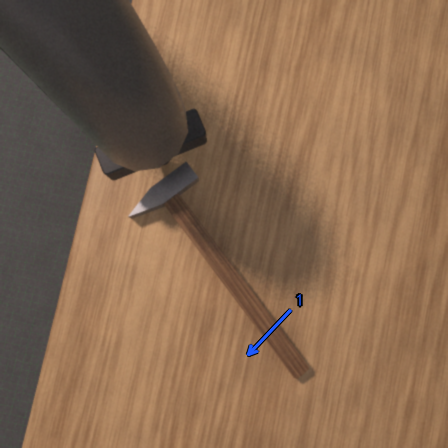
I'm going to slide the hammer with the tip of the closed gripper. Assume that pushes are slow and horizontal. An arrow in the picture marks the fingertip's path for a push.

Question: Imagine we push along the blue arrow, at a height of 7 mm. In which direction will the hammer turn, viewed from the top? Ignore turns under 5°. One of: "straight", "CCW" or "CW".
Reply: CW
